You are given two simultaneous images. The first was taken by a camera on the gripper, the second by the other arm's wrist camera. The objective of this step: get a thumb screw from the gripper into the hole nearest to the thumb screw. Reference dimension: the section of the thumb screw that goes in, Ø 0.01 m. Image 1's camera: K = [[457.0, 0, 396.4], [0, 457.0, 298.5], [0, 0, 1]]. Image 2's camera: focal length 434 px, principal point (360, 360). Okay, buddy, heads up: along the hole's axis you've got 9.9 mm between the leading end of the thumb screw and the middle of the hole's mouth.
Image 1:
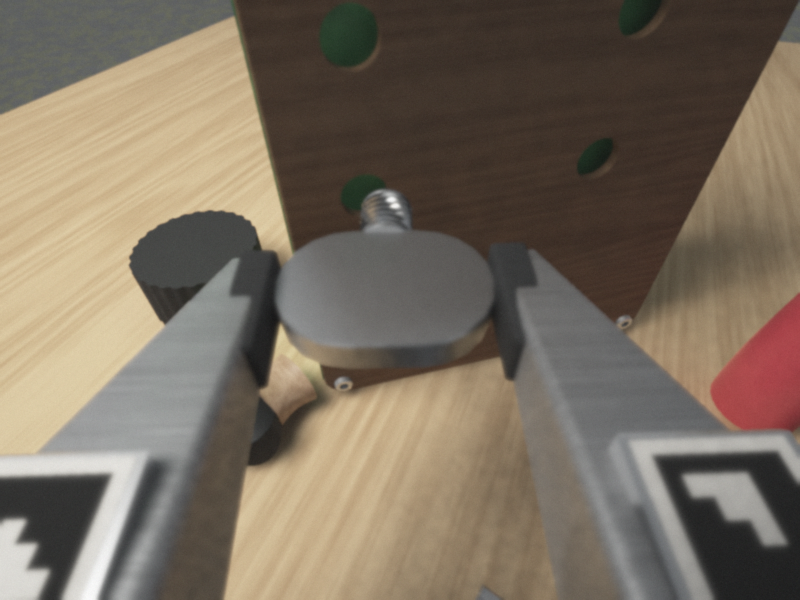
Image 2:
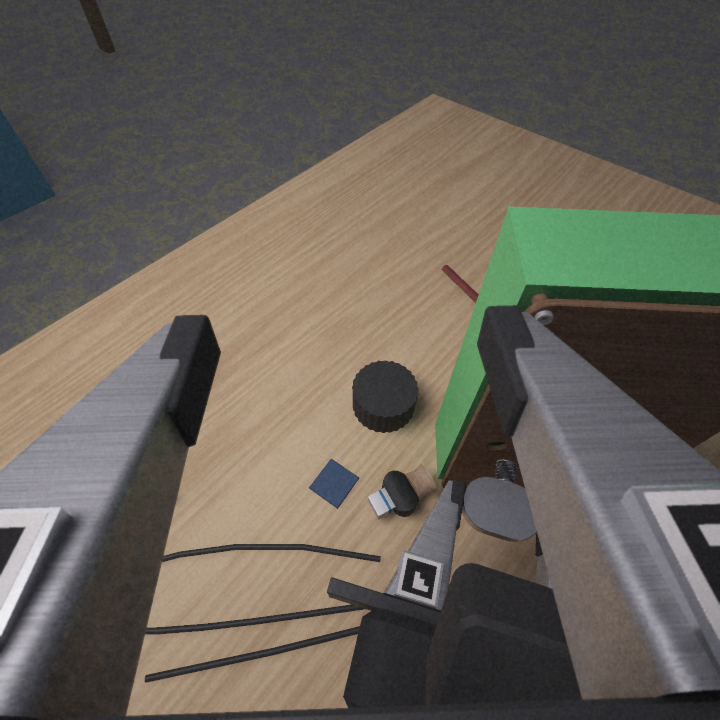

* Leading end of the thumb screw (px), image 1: (386, 208)
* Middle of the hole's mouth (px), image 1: (364, 196)
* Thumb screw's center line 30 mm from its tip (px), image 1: (384, 333)
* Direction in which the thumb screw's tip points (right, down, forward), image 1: [0.00, -0.76, 0.65]
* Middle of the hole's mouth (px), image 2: (496, 446)
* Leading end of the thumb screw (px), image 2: (506, 463)
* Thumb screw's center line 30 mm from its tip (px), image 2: (498, 526)
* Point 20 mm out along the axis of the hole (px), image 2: (502, 485)
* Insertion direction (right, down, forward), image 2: [0.05, -0.82, 0.57]
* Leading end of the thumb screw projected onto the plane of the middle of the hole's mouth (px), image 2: (503, 444)
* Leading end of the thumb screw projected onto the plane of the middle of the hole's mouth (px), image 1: (375, 182)
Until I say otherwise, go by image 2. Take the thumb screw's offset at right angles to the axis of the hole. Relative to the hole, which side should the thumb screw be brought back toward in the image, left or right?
Left
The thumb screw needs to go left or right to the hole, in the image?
Left
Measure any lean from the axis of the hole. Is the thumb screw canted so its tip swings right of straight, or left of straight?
Right
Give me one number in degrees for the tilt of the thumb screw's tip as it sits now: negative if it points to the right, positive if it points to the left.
-15°
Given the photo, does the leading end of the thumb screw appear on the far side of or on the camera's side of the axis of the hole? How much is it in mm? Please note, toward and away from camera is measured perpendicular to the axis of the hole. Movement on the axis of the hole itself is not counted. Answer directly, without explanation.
Camera's side, 2 mm
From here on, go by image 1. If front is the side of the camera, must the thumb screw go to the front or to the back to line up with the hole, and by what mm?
To the back, 2 mm.
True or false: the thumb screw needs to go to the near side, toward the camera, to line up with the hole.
False
